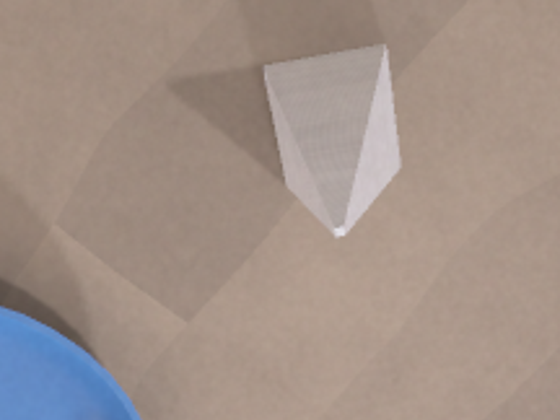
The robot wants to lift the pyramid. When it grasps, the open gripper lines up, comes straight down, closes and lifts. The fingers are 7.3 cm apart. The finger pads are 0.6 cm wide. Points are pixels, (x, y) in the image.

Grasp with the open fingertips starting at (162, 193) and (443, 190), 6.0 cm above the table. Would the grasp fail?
No.
